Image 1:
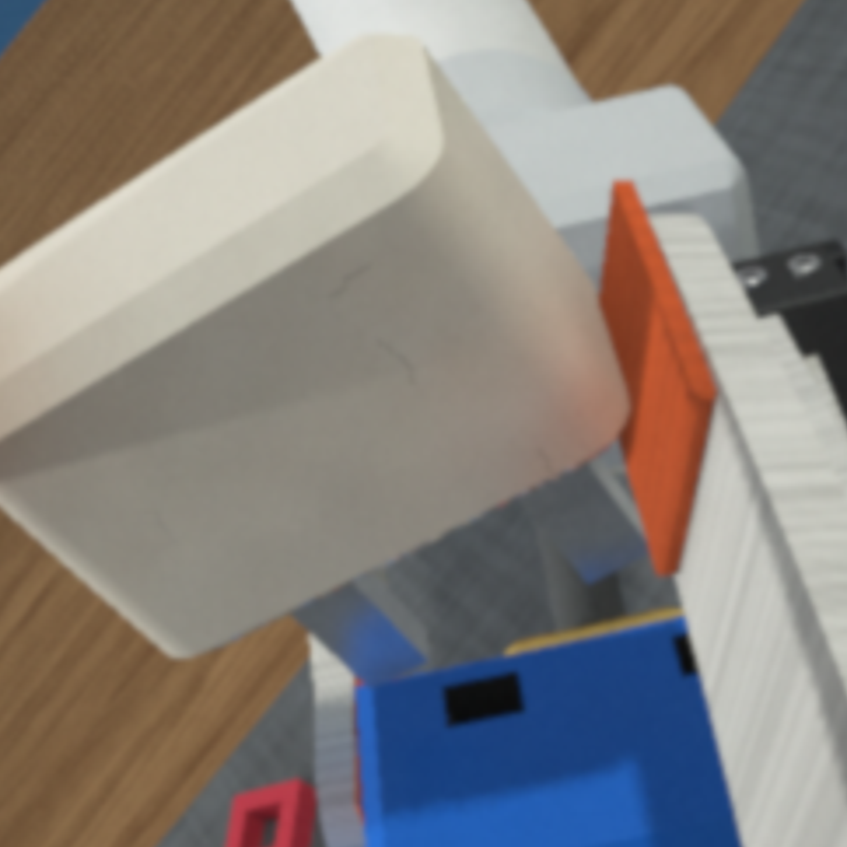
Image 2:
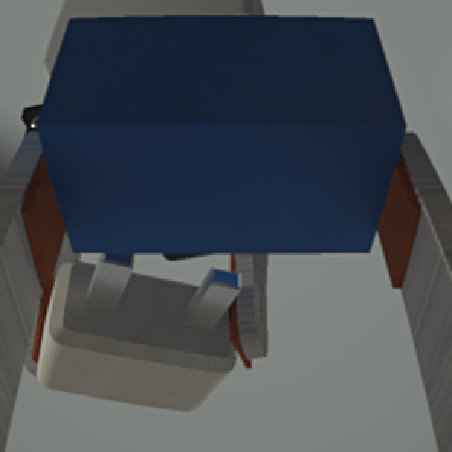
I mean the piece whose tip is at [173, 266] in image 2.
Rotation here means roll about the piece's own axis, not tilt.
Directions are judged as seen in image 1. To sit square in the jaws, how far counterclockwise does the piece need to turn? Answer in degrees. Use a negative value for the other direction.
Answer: 0
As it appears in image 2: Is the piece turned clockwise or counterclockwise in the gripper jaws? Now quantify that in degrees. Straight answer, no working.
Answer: 0 degrees
